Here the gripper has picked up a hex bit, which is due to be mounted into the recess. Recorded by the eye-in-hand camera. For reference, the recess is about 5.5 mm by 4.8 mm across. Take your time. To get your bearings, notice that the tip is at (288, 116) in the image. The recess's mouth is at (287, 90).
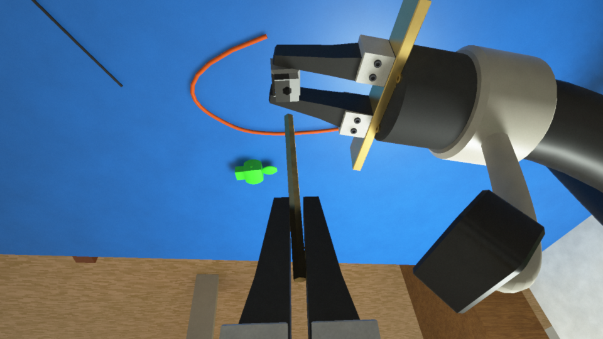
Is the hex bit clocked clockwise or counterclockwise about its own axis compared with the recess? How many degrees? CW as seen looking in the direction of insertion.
Unclear from this view: somewhere between 15 degrees clockwise and 15 degrees counterclockwise. I'd look again from closer, or from another side.
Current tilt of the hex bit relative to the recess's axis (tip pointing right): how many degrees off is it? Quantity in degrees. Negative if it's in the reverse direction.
2
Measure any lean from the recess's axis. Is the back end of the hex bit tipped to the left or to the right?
left
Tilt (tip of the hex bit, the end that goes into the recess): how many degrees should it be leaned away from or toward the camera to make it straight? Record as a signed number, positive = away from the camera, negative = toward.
4°
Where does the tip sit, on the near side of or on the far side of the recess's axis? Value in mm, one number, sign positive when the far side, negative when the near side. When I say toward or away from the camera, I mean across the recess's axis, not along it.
0.4
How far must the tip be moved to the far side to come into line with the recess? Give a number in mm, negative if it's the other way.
-0.4
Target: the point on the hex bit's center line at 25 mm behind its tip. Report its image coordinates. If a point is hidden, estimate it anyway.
(291, 152)
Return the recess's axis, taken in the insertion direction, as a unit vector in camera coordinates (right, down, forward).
[-0.10, -0.71, 0.70]
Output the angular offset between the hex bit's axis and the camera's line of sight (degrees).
39
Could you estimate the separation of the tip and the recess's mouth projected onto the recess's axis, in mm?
23.8
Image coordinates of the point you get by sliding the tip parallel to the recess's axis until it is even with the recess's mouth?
(285, 91)
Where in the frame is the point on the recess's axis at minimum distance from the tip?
(290, 116)
